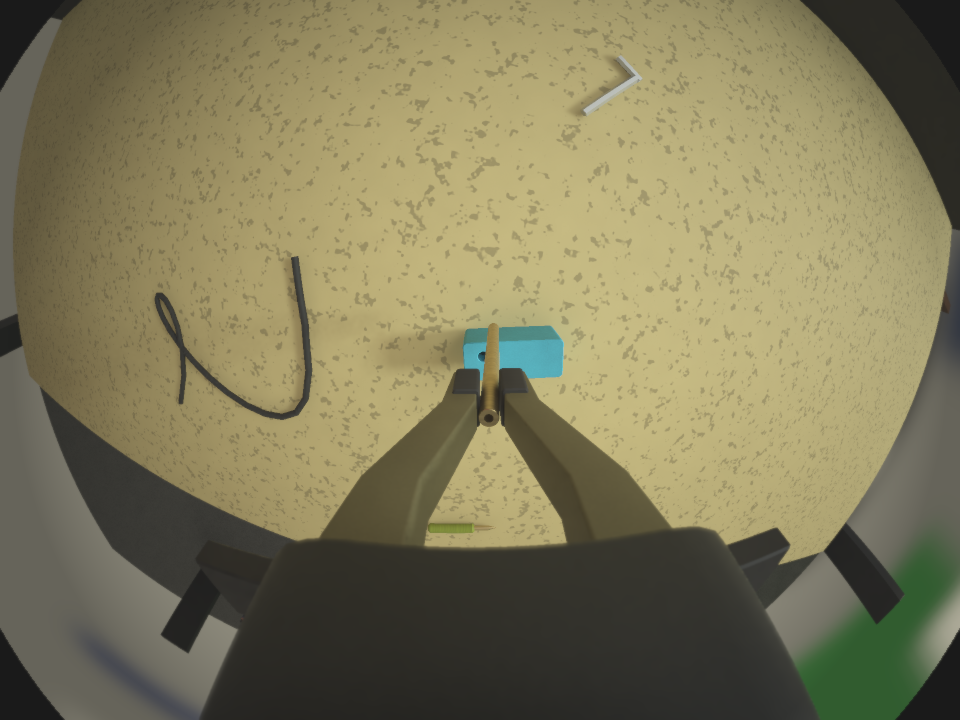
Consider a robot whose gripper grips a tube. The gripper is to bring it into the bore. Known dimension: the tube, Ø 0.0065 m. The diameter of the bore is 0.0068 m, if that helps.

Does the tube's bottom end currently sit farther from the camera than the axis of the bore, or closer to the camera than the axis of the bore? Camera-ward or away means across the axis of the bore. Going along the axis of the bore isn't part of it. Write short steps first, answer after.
Tip at (493, 328), bore at (483, 356)
Gap along the axis ≈ 6.7 mm
Pushed straight in, it lands at (493, 325)
Its miss has a component of 30.6 px closer to the camera
Scale that way ≈ 1.52 px/mm
Offset = 30.6 / 1.52 = 20.1 mm
Answer: closer
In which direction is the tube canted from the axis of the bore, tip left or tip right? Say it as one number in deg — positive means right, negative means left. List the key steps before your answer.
Tip at (493, 328)
50 mm back along its center line: (492, 356)
If it were straight, that would be at (497, 356)
The difference has a component of 5.2 px left
At about 2.17 px/mm, that's 5.2 / 2.17 = 2.4 mm
Its tail end leans asin(2.4 / 50) = 3° that way, so its tip points right
Answer: 3
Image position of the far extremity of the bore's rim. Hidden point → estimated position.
(483, 361)
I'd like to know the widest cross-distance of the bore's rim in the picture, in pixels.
11 px
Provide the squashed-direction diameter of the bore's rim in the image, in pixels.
10 px
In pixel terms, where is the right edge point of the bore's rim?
(488, 356)
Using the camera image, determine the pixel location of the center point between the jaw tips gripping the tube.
(489, 385)
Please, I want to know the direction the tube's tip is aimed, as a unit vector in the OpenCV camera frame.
[0.05, -0.35, 0.94]
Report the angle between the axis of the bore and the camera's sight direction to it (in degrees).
20 degrees
